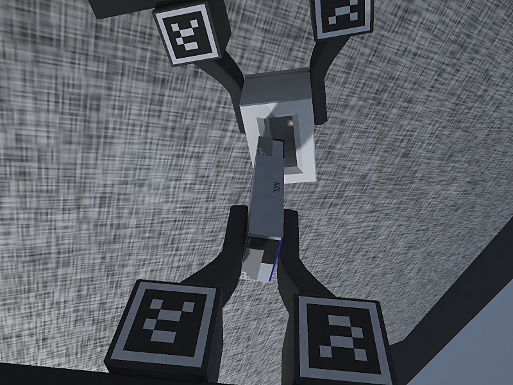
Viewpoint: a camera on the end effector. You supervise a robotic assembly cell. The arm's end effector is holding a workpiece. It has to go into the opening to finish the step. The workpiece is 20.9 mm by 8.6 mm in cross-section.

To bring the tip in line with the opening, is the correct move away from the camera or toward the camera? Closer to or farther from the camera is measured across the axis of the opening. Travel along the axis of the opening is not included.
Toward
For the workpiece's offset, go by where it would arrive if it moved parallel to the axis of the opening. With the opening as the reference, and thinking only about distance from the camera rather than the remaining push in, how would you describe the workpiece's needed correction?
Closer to the camera
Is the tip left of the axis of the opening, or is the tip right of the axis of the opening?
Left
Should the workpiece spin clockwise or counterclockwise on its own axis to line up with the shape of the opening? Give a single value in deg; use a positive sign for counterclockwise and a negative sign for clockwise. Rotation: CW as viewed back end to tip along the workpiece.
16.8
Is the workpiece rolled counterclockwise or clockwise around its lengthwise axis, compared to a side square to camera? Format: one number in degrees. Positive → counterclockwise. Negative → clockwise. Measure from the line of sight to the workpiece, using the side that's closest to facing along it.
-5.6
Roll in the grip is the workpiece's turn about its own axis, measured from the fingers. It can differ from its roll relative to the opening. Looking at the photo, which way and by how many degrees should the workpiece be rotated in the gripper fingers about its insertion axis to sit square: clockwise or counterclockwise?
counterclockwise, 5.1°
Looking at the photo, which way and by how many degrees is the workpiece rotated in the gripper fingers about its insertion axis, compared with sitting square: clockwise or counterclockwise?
clockwise, 5.1°
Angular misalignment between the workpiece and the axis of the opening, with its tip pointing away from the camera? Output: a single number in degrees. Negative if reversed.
0.0
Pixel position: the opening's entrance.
[281, 147]
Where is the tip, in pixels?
[266, 162]
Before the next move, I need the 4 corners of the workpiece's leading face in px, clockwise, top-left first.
[258, 135], [284, 139], [274, 185], [251, 182]
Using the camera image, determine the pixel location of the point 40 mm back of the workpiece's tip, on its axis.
[260, 256]
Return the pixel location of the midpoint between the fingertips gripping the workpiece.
[263, 215]
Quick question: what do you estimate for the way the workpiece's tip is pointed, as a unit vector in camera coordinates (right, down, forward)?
[0.06, -0.69, 0.72]
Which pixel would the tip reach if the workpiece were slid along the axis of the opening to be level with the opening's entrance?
[267, 154]
